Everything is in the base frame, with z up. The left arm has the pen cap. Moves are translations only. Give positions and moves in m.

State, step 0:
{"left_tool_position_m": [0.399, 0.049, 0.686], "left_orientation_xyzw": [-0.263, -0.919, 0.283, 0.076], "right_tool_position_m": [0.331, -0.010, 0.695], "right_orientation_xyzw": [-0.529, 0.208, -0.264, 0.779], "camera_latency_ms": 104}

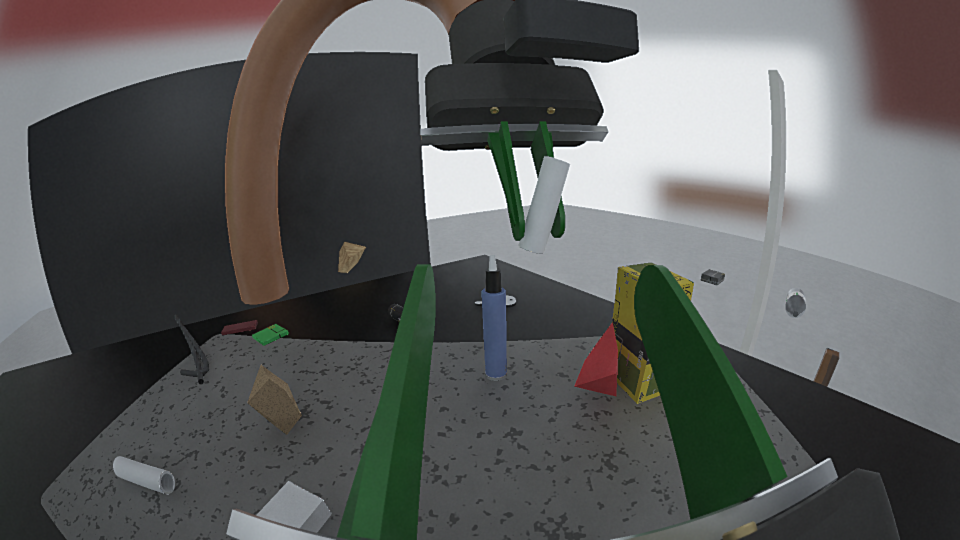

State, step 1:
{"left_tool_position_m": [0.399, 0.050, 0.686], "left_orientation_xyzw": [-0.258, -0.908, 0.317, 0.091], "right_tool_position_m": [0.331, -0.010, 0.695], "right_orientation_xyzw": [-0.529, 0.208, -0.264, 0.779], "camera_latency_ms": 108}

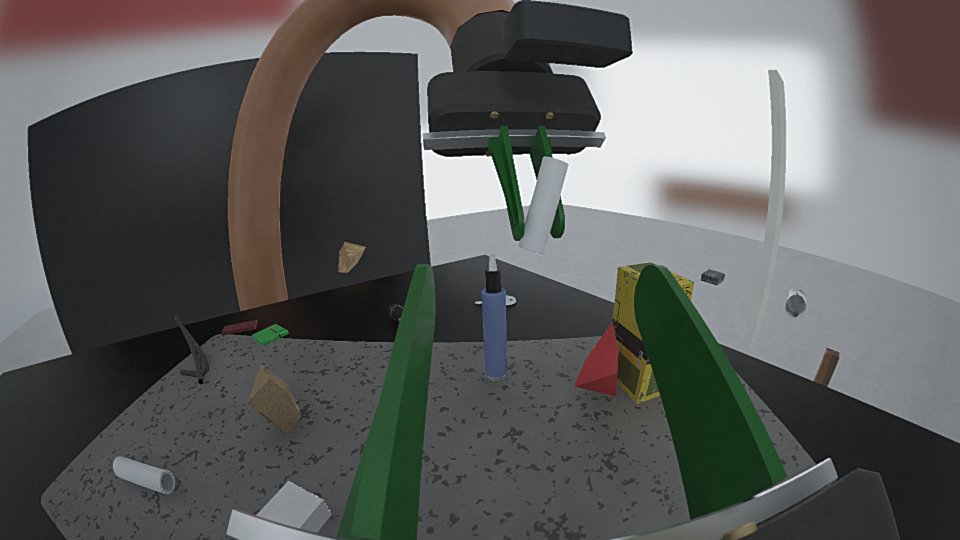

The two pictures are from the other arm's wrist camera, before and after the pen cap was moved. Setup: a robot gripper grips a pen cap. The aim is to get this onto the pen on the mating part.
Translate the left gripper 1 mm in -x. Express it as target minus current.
[-0.001, 0.000, 0.000]

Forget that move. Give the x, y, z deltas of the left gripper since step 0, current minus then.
[0.000, 0.001, 0.000]

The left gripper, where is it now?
[0.399, 0.050, 0.686]
